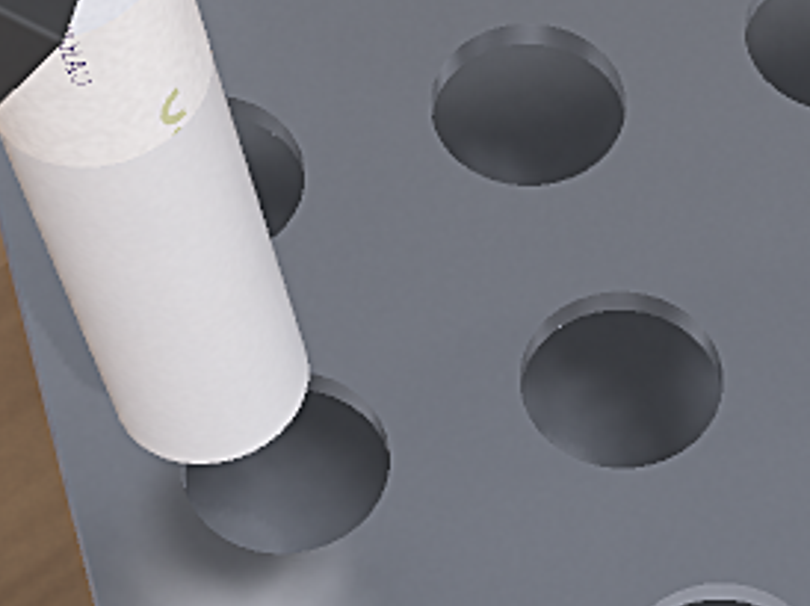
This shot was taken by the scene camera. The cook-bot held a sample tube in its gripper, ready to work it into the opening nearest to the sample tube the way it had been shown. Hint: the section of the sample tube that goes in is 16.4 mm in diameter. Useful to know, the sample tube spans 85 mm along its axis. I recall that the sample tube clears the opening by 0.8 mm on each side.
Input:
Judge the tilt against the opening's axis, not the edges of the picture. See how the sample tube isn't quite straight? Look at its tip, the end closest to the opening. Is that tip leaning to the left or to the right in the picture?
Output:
Right
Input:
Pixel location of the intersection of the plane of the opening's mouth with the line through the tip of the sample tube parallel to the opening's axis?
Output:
(226, 451)
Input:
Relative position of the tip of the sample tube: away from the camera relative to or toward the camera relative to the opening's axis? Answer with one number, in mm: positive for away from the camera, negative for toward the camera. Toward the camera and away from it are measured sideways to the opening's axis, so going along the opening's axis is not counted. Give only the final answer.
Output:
2
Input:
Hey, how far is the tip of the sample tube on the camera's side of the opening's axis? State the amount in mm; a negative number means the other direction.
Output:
-2
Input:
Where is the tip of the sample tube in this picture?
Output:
(213, 386)
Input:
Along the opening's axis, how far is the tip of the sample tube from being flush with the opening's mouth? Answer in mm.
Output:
11 mm
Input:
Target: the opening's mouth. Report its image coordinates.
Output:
(285, 461)
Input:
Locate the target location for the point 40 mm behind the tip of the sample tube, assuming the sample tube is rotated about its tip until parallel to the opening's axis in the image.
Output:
(158, 111)
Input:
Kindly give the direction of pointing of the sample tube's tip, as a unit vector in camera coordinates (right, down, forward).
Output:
[0.05, 0.48, 0.88]
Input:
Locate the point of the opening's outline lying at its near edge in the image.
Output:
(302, 551)
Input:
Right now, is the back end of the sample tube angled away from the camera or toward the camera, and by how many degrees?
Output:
Away from the camera, 4 degrees
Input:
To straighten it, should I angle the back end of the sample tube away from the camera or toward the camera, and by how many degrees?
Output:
Toward the camera, 4 degrees
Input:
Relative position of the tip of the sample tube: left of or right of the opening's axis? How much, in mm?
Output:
Left, 5 mm
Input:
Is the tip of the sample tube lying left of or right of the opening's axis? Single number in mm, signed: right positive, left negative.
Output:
-5
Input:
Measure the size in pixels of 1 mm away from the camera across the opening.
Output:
10.1
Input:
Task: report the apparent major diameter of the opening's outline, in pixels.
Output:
209 px
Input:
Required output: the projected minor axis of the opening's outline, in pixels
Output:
181 px
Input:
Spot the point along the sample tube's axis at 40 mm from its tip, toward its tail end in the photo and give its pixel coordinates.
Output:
(104, 91)
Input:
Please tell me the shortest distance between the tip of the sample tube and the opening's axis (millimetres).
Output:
5 mm
